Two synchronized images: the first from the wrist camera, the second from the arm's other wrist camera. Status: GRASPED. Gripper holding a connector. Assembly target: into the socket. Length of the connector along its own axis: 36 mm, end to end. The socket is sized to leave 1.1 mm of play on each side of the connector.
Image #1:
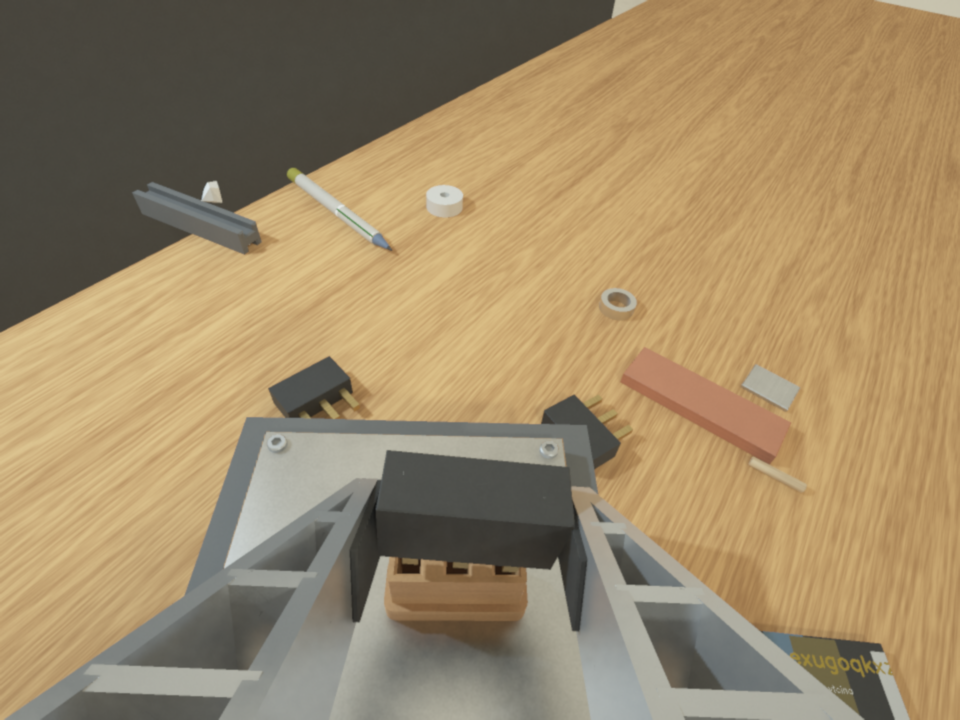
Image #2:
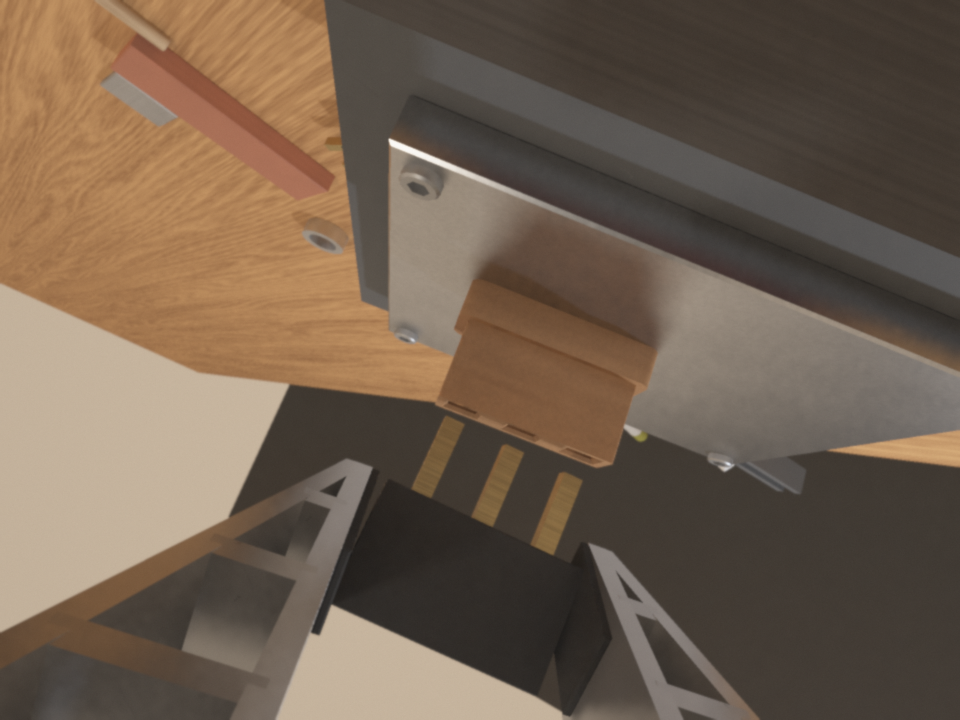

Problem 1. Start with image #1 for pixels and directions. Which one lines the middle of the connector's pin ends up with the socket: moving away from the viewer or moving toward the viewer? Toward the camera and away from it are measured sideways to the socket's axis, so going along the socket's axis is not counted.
Away
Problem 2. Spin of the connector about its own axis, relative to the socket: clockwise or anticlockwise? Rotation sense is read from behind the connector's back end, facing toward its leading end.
Clockwise
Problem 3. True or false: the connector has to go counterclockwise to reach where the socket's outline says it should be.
True.
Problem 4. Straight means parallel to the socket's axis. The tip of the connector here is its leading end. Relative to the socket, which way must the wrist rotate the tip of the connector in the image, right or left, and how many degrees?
Right, 4 degrees
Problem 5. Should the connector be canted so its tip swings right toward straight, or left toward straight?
Right
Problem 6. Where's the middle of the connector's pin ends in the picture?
[460, 560]
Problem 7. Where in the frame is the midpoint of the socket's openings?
[457, 561]
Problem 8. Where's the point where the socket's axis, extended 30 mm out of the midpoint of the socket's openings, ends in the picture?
[461, 504]
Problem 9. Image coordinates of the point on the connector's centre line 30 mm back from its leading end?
[474, 501]
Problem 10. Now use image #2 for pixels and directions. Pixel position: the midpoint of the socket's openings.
[521, 433]
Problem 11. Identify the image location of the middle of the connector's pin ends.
[512, 449]
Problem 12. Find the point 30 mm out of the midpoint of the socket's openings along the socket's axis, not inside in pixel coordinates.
[465, 592]
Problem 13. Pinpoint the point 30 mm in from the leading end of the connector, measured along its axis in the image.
[444, 608]
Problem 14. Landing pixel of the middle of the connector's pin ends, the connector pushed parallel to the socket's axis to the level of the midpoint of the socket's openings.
[519, 431]
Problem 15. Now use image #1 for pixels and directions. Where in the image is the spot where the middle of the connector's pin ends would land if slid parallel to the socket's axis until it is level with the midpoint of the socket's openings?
[460, 566]
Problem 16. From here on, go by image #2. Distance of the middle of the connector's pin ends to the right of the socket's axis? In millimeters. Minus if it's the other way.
-0.5
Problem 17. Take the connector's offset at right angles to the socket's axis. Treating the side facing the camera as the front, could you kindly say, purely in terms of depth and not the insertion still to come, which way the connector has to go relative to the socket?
Toward the back
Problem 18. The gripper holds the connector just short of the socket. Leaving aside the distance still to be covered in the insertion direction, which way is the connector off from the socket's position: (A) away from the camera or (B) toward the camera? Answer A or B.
B
